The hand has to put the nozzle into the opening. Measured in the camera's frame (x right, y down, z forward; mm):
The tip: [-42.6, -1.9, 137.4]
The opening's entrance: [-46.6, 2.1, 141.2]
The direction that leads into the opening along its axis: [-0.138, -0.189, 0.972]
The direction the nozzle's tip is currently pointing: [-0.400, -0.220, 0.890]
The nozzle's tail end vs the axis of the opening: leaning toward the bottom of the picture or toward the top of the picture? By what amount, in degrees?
3° down
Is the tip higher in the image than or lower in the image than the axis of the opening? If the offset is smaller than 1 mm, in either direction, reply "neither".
Higher
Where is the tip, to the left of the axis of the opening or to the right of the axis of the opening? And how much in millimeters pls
3.6 mm right
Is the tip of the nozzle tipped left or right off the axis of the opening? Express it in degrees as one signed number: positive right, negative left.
-16
